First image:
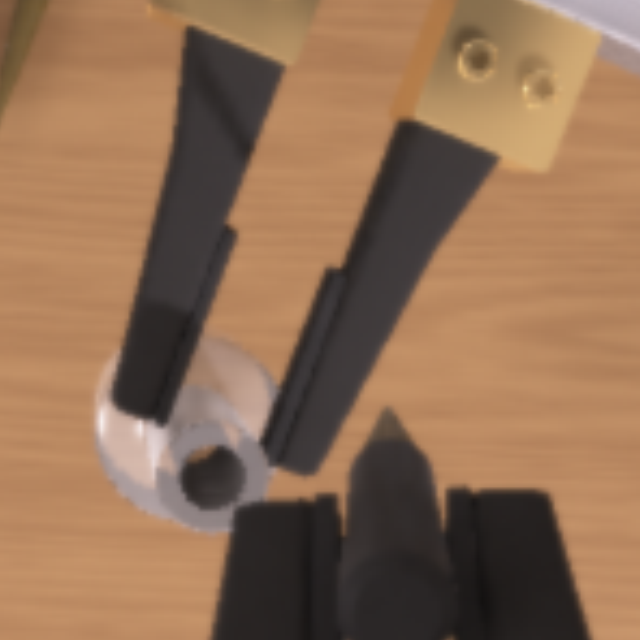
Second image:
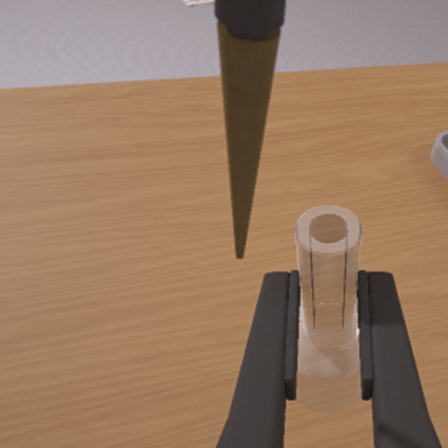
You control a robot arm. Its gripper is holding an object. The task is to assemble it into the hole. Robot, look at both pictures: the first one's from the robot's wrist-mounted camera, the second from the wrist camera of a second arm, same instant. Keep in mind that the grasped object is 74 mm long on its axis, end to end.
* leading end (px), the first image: (387, 412)
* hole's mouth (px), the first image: (213, 478)
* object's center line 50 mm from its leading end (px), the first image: (393, 518)
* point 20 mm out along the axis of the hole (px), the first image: (228, 513)
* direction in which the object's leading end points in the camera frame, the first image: [-0.01, -0.18, 0.98]
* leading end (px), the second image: (239, 256)
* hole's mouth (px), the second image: (328, 228)
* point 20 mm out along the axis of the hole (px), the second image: (328, 142)
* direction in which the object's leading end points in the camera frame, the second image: [-0.16, 0.66, 0.73]
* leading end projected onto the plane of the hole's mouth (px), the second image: (247, 290)
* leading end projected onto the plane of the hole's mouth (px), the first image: (371, 401)

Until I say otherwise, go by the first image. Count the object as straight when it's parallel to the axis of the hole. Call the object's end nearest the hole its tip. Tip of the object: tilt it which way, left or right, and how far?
10.5° to the left

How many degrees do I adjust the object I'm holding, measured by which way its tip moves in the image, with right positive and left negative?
-10.5°

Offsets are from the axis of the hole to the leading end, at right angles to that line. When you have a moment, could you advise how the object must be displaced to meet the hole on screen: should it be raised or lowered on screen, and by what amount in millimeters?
Lowered, 8 mm

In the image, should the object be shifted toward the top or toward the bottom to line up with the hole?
Toward the bottom

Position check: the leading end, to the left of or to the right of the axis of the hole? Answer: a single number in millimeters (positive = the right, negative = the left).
18

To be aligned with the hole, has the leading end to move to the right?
no

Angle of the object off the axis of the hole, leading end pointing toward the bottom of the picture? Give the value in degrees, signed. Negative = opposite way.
-1.2

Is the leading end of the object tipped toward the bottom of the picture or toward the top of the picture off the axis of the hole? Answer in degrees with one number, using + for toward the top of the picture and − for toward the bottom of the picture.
1.2
